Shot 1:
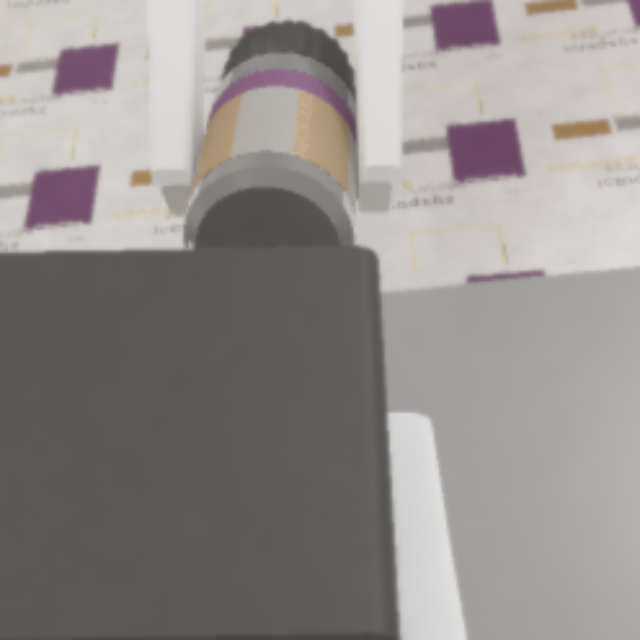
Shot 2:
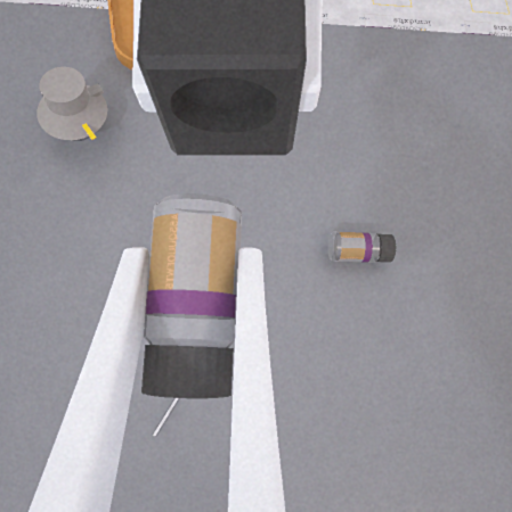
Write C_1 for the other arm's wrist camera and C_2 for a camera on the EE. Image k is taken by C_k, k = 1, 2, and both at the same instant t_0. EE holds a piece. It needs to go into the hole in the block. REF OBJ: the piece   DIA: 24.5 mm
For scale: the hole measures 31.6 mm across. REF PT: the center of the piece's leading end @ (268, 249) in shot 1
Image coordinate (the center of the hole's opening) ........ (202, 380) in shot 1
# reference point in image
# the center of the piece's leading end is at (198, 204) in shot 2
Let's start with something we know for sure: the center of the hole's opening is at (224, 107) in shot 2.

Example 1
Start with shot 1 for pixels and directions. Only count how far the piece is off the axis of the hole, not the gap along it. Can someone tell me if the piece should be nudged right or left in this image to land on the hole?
It should be nudged left.

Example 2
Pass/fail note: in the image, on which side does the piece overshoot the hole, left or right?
Right

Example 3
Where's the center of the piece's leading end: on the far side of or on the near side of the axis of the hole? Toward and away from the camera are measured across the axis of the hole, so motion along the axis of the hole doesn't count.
far side

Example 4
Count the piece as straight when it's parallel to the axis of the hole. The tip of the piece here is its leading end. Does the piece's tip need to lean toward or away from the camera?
It needs to lean away from the camera.

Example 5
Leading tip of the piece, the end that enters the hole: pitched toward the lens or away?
Toward the lens

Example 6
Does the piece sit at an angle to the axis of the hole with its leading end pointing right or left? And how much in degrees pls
2° left

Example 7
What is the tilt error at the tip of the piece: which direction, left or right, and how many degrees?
Left, 2°
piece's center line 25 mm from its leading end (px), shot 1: (279, 160)
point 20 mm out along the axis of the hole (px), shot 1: (213, 276)
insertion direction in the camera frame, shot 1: [0.01, 0.71, -0.71]
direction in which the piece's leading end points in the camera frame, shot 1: [-0.02, 0.67, -0.75]
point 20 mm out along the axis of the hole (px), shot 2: (223, 171)
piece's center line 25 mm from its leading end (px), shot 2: (193, 293)
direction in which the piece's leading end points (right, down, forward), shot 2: [0.04, -0.98, 0.20]
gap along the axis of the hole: 29 mm
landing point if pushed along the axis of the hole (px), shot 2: (201, 112)
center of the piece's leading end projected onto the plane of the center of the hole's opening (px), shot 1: (260, 392)
